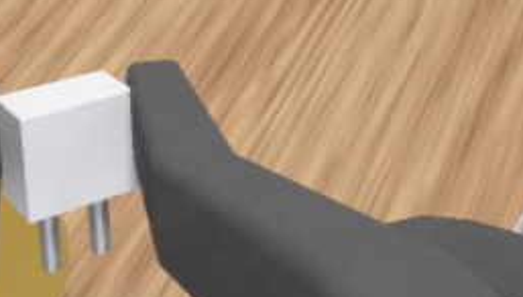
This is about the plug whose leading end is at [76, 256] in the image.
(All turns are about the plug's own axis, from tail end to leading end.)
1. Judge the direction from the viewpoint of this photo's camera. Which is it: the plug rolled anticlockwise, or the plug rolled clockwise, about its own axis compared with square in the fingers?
Anticlockwise
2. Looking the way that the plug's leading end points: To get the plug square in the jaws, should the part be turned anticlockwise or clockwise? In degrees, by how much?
Clockwise, 24.0°
